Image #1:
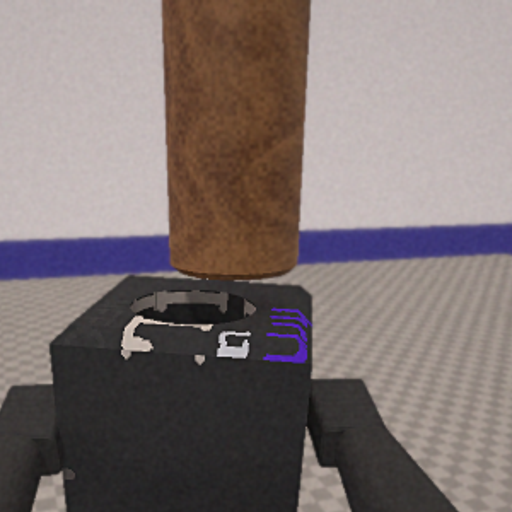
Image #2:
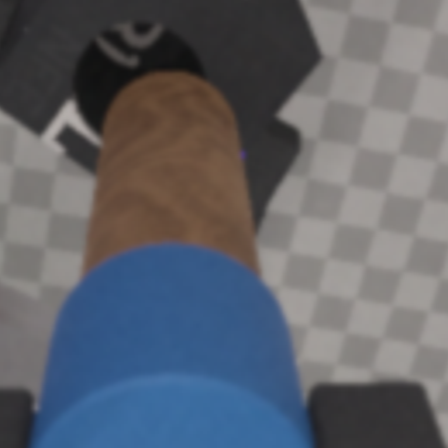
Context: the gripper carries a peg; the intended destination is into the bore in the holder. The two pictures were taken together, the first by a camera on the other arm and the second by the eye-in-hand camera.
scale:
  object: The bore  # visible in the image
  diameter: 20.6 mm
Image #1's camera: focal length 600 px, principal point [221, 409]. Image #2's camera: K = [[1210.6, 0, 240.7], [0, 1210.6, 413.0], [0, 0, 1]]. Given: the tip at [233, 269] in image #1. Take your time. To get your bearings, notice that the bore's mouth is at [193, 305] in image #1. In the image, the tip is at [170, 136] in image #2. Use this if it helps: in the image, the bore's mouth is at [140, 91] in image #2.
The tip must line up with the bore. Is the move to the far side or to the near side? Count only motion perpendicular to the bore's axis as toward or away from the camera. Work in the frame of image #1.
Far side
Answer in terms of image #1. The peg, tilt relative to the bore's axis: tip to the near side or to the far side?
Near side
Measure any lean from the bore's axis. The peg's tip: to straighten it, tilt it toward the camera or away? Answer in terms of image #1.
Away, by 2°.
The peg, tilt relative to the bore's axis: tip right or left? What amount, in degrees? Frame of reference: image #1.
2° right
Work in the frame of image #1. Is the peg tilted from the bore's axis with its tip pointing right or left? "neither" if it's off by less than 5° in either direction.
neither
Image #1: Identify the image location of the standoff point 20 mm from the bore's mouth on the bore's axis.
[194, 176]
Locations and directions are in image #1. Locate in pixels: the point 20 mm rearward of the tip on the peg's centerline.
[234, 129]
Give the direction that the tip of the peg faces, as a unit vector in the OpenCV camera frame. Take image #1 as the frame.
[0.00, 0.92, 0.40]
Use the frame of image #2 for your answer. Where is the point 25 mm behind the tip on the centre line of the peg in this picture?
[170, 192]
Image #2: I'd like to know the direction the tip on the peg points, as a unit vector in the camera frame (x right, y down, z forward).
[-0.05, -0.49, 0.87]
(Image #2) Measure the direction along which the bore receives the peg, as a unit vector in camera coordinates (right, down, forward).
[-0.06, -0.53, 0.85]
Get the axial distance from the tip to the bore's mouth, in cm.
0.7
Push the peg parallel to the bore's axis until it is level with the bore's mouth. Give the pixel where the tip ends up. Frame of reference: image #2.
[170, 122]
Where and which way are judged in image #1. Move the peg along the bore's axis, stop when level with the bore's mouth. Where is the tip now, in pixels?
[232, 310]
